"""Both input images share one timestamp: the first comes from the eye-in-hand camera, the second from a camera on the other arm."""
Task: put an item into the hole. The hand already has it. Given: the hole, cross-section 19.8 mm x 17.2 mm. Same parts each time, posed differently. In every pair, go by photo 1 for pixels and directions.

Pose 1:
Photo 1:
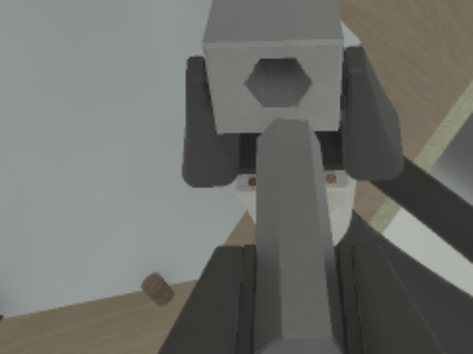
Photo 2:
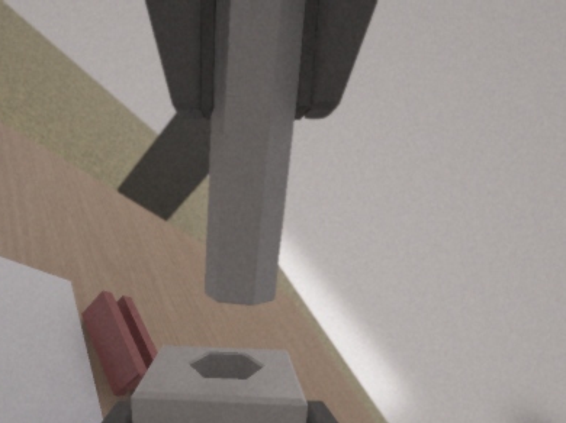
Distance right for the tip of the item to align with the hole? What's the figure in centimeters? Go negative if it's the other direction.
-0.29

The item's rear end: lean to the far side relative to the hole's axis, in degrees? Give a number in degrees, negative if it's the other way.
0

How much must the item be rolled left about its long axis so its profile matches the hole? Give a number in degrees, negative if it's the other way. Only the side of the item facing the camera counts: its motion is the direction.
8

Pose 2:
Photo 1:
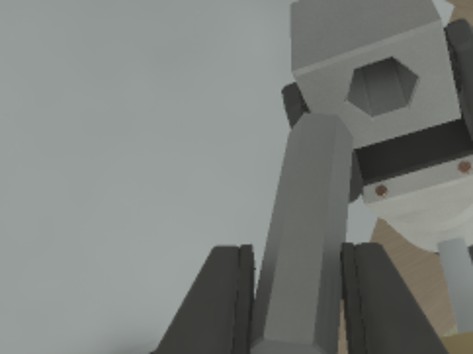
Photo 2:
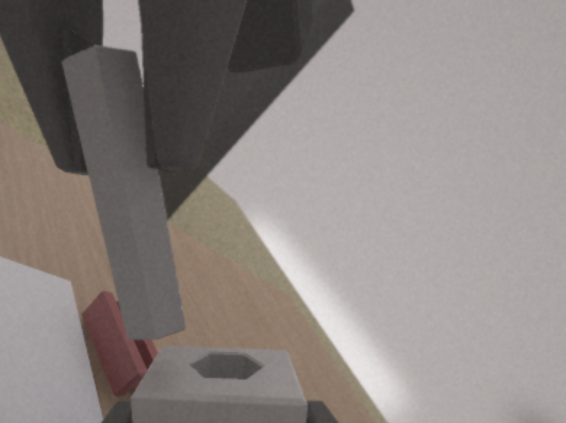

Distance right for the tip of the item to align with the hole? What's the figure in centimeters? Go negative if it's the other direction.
1.77

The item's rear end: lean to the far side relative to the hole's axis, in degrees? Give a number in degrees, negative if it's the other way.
2

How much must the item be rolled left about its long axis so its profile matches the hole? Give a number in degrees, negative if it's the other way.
20

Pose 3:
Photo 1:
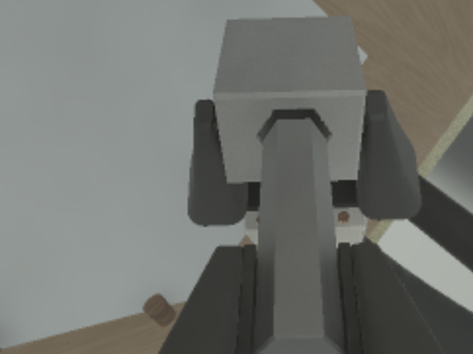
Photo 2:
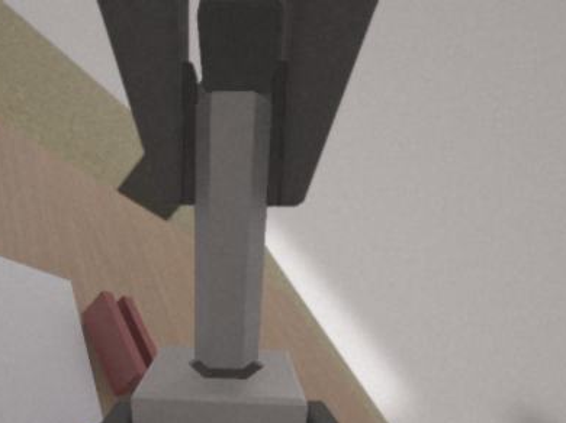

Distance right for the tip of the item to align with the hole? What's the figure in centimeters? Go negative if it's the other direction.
0.00

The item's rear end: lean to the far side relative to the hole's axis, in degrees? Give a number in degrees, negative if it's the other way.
0

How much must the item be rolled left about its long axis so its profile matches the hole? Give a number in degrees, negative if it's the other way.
0

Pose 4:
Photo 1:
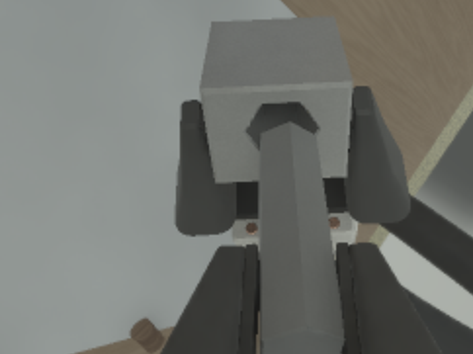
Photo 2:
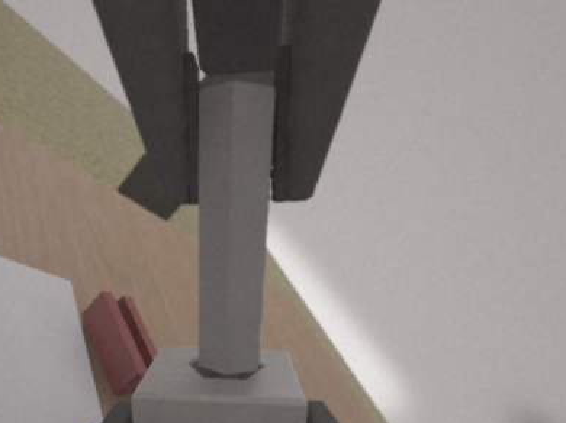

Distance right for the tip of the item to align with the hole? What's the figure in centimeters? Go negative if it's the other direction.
-0.10

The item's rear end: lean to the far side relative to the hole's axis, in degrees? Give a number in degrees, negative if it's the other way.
0

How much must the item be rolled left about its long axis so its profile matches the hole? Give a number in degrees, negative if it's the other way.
-24

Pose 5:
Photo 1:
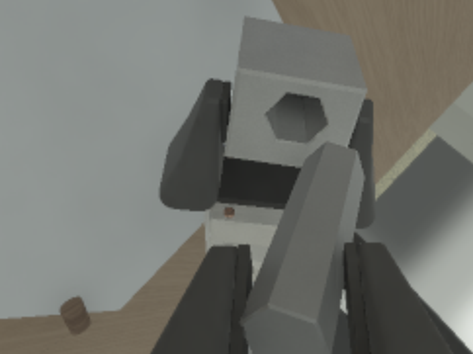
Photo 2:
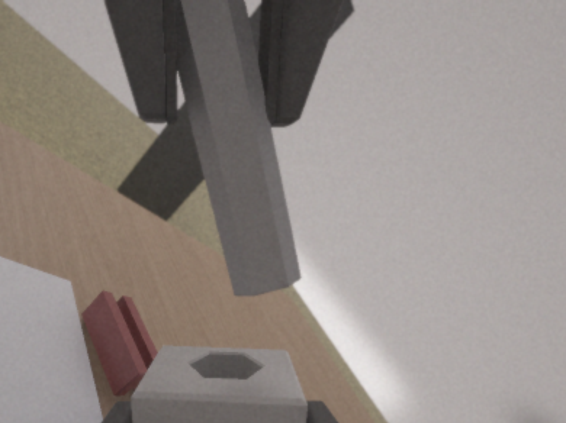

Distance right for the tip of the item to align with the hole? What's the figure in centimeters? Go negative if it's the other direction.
-0.93

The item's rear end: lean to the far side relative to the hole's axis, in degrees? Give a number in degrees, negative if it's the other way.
-9

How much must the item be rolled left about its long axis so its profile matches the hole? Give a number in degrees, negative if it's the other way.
0
